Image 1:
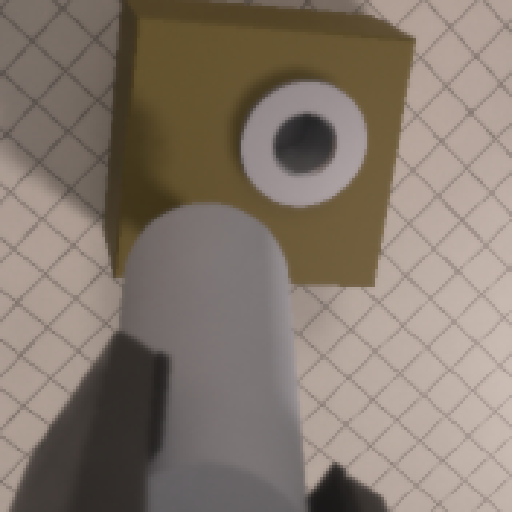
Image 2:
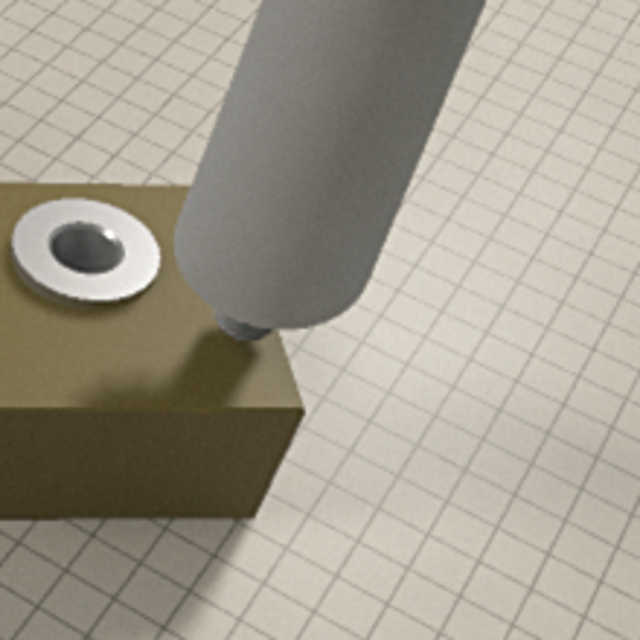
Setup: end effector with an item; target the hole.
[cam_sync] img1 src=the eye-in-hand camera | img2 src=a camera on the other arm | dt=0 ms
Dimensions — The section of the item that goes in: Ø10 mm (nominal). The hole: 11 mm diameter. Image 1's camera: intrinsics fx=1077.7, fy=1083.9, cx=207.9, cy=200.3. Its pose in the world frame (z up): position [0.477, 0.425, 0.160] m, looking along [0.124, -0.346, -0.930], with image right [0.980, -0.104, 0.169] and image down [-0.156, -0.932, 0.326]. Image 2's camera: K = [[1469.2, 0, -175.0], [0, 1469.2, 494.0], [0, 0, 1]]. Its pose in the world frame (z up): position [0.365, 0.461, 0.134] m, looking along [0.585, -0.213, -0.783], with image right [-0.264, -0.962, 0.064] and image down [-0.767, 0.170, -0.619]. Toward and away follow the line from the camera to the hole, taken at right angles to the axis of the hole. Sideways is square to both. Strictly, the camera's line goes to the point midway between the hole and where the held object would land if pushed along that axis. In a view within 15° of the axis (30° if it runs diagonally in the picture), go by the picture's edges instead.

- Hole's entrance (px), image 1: [304, 144]
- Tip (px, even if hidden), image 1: [206, 256]
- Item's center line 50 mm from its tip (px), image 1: [205, 355]
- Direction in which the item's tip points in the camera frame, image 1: [0.00, -0.22, 0.98]
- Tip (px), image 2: [245, 315]
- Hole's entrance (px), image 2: [86, 247]
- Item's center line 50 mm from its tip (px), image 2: [339, 81]
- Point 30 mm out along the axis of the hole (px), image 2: [128, 89]
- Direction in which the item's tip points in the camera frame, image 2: [0.02, 0.46, 0.89]
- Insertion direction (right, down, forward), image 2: [-0.06, 0.62, 0.78]
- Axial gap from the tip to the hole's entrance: 1.1 mm
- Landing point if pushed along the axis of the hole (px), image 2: [243, 320]
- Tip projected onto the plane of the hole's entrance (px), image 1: [205, 254]
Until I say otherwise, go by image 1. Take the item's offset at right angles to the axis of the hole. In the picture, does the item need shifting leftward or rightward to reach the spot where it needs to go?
It needs shifting rightward.
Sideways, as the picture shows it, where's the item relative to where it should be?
Too far left
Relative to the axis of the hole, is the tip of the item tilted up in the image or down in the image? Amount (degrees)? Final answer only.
Down, 7°
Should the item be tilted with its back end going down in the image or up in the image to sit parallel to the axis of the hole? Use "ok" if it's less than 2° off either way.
Down
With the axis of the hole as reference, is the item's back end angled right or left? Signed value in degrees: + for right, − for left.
-10
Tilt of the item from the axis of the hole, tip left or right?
Right
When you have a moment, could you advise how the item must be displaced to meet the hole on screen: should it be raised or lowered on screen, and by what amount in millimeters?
Raised, 20.0 mm
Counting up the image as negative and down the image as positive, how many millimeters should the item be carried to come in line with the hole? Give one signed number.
-20.0 mm
